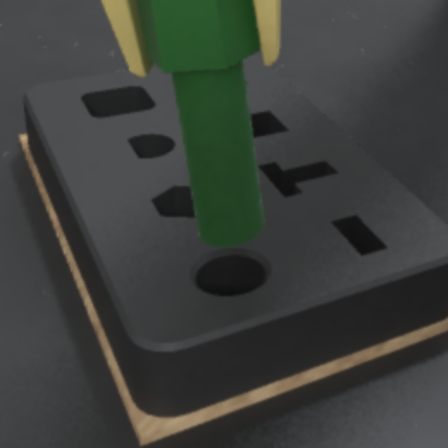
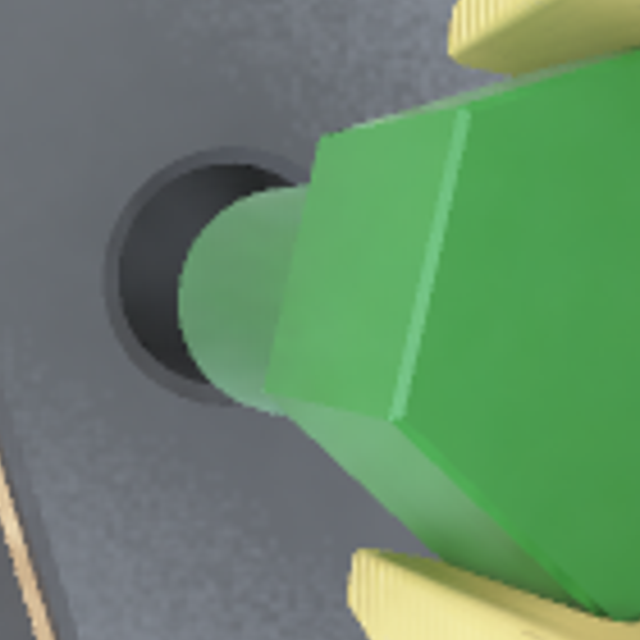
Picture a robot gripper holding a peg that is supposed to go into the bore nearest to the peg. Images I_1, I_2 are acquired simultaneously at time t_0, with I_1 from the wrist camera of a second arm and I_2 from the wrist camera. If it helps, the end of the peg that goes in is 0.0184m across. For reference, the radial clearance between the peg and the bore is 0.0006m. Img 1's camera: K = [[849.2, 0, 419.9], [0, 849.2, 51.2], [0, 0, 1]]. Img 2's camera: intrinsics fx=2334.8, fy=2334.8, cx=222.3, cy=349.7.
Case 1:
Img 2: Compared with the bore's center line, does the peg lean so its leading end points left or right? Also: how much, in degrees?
Left, 1°
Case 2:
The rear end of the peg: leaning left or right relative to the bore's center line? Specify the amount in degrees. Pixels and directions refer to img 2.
Right, 1°
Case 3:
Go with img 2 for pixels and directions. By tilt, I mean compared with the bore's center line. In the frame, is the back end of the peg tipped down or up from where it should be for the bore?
up
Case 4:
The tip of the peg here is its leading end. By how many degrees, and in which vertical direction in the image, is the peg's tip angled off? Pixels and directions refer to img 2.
7° down
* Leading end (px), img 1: (231, 227)
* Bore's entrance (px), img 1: (231, 270)
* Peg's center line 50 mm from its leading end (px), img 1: (207, 65)
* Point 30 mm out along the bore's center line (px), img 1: (230, 179)
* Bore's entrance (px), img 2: (232, 277)
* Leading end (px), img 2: (288, 301)
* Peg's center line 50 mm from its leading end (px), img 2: (479, 312)
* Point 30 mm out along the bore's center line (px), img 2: (308, 325)
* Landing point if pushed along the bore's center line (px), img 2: (256, 282)
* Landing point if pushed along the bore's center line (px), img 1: (232, 266)
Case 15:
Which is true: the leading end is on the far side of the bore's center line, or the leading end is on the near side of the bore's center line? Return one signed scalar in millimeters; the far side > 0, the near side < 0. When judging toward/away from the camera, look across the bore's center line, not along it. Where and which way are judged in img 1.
2
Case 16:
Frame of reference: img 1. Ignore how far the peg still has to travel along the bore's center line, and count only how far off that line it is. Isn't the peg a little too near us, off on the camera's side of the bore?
No
